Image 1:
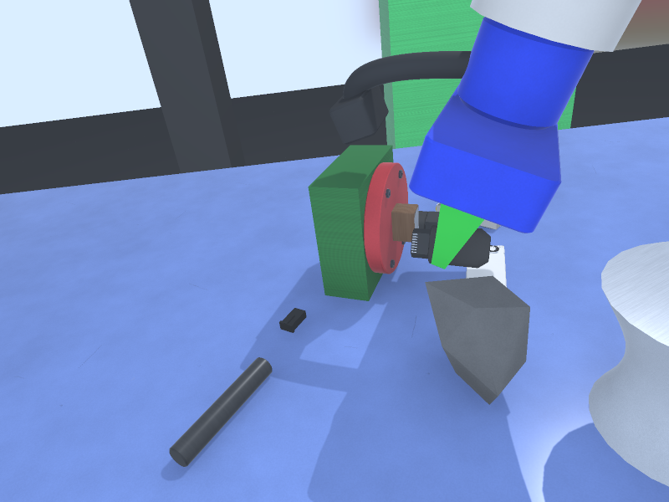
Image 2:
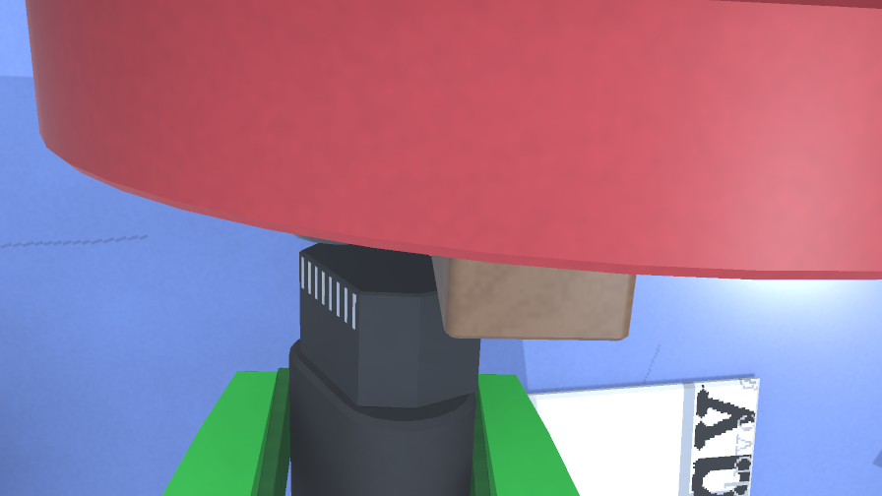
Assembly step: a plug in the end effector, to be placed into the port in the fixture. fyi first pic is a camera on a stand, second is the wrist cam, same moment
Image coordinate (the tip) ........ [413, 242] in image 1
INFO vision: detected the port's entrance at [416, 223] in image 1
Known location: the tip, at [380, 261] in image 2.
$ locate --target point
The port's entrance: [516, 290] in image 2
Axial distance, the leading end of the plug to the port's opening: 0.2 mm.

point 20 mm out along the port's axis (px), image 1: [445, 225]
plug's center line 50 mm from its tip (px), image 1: [489, 249]
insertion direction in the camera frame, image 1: [-0.92, -0.09, 0.37]
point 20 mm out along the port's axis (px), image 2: [501, 473]
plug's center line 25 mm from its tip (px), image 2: [375, 470]
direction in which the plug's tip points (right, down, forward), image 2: [0.04, -0.95, -0.30]
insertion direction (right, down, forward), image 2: [0.05, -0.95, -0.30]
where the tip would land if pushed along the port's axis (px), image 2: [380, 259]
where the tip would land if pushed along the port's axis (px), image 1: [412, 242]

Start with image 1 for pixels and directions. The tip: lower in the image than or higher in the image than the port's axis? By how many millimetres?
lower, 13.6 mm

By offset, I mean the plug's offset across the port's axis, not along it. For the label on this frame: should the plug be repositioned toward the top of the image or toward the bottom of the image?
Top

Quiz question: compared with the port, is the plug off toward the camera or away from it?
Toward it

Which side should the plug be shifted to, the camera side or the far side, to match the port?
The far side, 7.1 mm.

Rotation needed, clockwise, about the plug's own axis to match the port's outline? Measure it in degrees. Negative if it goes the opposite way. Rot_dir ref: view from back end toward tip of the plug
-29

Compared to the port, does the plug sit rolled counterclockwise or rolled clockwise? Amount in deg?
clockwise, 29 degrees

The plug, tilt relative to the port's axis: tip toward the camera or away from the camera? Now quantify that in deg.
0 degrees
